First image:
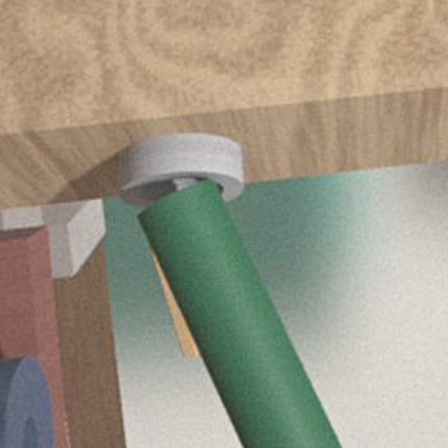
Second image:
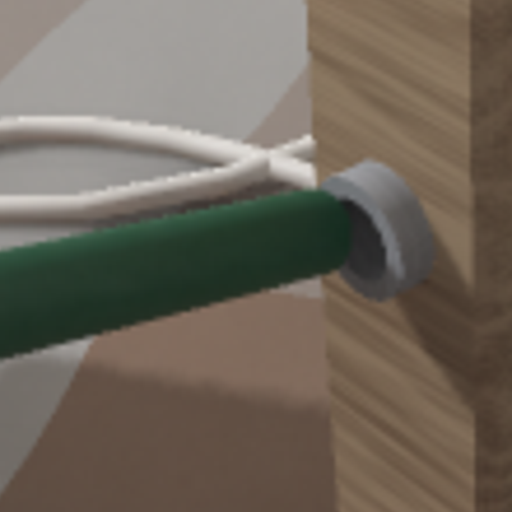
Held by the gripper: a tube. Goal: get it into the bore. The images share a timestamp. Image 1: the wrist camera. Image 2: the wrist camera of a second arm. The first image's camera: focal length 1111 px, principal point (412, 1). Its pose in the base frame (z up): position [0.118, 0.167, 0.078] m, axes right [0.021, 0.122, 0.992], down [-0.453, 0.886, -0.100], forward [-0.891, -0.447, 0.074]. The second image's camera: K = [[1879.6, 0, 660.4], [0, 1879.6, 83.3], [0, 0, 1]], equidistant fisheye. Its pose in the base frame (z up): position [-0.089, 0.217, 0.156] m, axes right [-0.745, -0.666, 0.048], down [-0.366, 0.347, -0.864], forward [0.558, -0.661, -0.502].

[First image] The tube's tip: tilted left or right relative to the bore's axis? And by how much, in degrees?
23° left

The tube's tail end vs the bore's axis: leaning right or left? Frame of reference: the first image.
right

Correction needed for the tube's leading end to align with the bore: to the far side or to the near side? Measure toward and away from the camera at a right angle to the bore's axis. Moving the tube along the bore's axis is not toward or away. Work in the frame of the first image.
far side

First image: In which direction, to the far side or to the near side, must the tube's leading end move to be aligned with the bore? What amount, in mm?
3.4 mm to the far side

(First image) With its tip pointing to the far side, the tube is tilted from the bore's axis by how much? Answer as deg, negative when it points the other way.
-8

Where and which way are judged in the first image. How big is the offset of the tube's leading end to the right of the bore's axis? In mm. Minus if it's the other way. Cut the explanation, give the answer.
-0.6

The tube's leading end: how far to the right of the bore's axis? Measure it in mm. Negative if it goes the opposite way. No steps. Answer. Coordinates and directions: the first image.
-0.6

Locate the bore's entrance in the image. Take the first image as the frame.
(181, 191)

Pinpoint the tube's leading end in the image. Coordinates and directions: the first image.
(176, 198)

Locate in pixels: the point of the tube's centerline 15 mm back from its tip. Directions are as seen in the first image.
(246, 348)

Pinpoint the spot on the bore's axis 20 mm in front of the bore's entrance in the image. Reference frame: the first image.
(188, 410)

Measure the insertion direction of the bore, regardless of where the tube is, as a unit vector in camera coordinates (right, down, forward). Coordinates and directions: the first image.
[-0.12, -0.89, 0.45]

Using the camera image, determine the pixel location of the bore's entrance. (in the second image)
(357, 239)

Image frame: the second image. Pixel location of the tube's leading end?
(317, 231)

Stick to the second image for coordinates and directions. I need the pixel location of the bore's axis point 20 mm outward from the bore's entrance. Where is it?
(171, 336)

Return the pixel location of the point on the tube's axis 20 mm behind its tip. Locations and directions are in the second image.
(165, 267)

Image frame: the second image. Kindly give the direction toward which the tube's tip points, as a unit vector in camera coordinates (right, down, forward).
[0.45, -0.08, 0.89]

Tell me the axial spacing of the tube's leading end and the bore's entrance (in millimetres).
1.7

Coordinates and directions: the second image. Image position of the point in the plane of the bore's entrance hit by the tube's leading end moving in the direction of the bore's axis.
(332, 224)

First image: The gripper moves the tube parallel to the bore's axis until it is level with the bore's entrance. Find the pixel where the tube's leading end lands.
(175, 180)

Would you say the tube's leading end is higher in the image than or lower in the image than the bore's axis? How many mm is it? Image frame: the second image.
2.2 mm higher
